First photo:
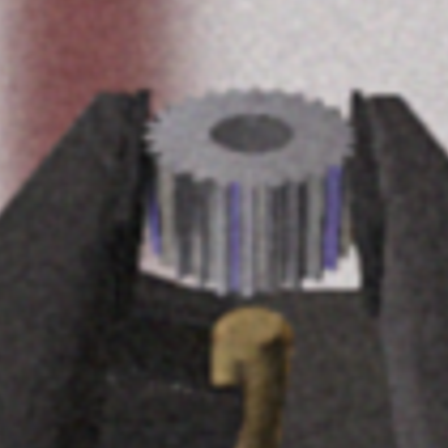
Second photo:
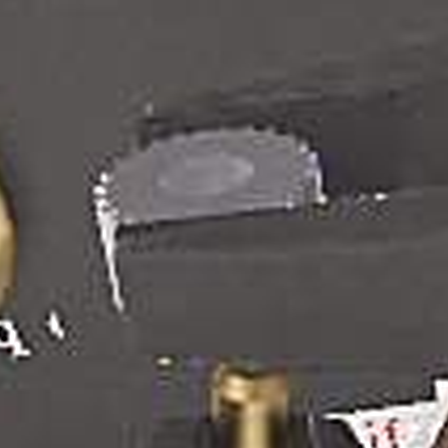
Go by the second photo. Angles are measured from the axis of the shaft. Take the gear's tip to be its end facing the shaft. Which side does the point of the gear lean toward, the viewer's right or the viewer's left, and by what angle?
The viewer's right, 7°

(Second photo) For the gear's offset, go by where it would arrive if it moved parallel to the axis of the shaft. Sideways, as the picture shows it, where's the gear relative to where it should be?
Too far left

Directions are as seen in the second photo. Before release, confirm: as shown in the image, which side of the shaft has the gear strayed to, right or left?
Left

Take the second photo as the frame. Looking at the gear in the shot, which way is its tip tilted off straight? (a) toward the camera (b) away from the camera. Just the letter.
b

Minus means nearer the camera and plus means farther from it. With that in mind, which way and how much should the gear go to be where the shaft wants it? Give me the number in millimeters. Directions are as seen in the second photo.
+1 mm
